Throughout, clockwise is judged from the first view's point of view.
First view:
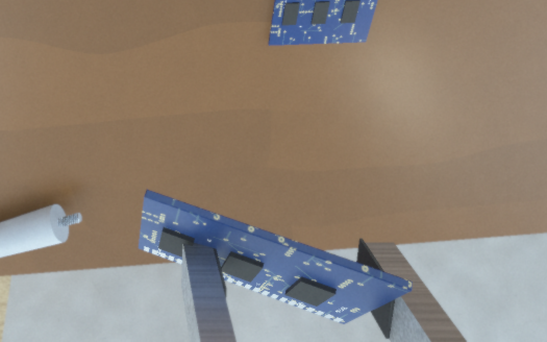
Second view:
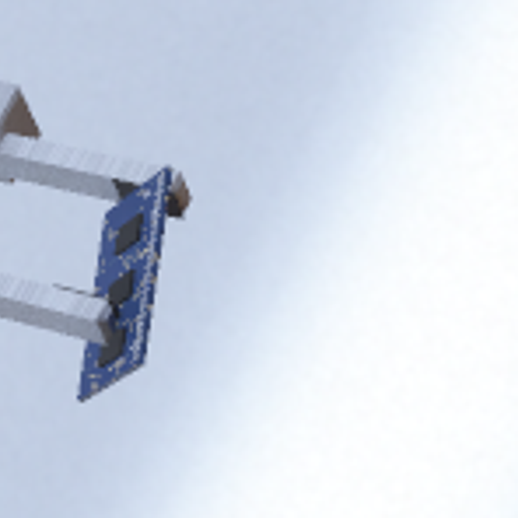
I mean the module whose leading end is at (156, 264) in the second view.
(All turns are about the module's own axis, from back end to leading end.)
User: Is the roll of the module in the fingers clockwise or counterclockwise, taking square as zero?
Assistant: clockwise
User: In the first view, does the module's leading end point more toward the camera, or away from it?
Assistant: away
